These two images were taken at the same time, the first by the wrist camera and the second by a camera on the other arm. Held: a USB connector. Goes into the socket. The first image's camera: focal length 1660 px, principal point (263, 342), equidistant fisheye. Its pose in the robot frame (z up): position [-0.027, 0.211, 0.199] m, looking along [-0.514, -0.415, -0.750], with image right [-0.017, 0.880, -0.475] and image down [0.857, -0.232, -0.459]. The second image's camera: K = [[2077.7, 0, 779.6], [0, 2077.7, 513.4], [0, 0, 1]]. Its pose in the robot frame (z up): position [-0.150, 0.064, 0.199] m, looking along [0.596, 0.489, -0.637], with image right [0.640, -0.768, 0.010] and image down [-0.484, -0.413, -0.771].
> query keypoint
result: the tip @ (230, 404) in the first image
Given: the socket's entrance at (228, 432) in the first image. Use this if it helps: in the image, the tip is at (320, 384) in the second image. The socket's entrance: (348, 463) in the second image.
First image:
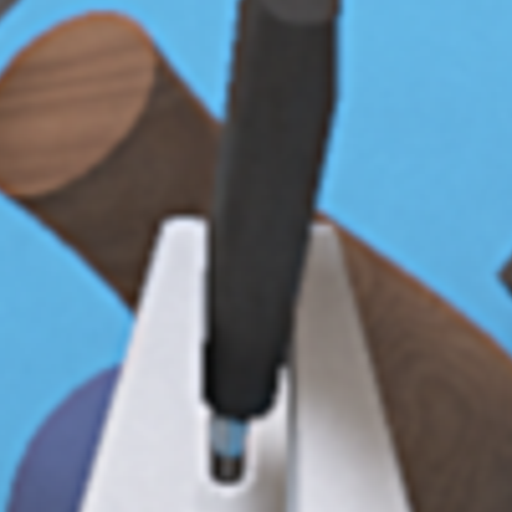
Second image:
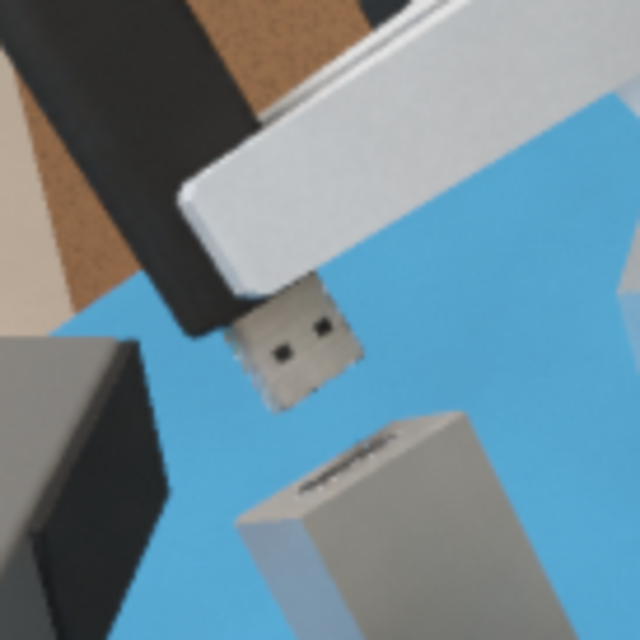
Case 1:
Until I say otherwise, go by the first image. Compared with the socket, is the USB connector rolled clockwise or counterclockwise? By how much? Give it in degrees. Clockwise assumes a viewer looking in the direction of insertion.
0.0 degrees
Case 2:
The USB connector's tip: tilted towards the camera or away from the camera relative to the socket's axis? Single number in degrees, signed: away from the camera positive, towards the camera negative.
-3.8
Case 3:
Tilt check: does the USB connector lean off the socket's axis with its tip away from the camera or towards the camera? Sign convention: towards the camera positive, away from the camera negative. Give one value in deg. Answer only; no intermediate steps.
3.8
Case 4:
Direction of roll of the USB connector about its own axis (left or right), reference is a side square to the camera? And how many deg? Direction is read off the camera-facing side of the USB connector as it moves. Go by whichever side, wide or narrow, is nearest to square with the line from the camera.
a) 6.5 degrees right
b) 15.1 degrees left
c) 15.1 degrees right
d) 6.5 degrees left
a
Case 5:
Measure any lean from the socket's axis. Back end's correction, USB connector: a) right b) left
b
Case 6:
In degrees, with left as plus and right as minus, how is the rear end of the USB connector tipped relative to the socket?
-2.3°
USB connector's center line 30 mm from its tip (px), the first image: (278, 99)
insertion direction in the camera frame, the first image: [-0.06, 0.52, 0.85]
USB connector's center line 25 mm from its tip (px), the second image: (116, 56)
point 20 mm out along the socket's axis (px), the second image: (210, 198)
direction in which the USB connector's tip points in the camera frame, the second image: [0.47, 0.84, 0.29]
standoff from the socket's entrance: 6 mm
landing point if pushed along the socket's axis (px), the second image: (358, 457)
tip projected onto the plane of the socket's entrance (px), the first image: (226, 443)
